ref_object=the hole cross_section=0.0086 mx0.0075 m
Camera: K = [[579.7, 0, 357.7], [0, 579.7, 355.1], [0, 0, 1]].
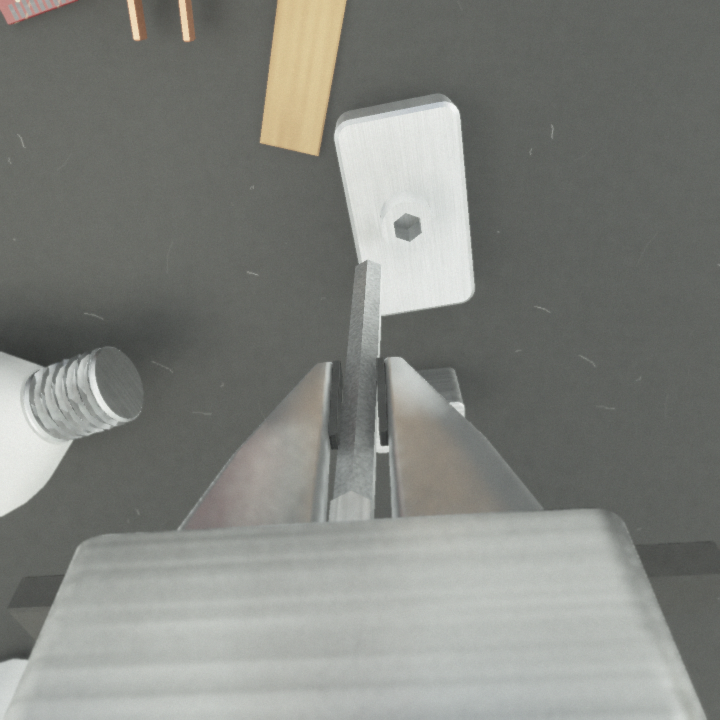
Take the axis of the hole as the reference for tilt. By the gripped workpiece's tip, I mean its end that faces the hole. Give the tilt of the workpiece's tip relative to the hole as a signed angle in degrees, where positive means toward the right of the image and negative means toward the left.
+4°

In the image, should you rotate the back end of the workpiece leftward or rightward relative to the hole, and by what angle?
Rightward, 4°

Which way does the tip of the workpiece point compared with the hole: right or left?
Right

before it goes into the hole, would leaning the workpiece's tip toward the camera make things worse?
yes

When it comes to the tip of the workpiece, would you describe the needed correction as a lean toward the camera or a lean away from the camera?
Away

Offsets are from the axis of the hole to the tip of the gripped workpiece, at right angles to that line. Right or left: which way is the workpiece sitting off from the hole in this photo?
left

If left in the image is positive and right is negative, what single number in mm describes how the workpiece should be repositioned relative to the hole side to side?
-12 mm

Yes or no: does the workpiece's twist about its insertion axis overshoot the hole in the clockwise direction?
Yes

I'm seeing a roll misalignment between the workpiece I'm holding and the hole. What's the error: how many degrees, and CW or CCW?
5° CW

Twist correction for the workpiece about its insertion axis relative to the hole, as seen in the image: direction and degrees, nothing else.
counterclockwise 5°

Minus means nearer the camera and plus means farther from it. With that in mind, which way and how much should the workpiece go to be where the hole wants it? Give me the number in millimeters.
-9 mm
